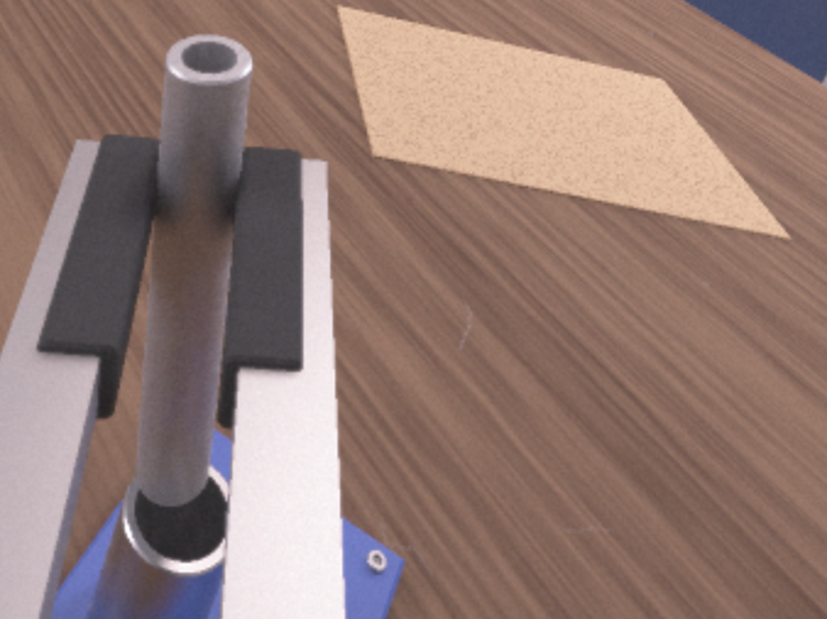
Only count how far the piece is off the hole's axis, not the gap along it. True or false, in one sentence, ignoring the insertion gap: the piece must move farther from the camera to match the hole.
False, it must not move farther from the camera.

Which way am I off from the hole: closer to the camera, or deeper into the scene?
Deeper into the scene.

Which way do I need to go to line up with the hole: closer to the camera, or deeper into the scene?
Closer to the camera.

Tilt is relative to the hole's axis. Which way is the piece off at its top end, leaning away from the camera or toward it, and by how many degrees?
Toward the camera, 5°

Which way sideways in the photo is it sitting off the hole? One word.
left

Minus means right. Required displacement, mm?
-4.1 mm

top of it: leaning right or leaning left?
left
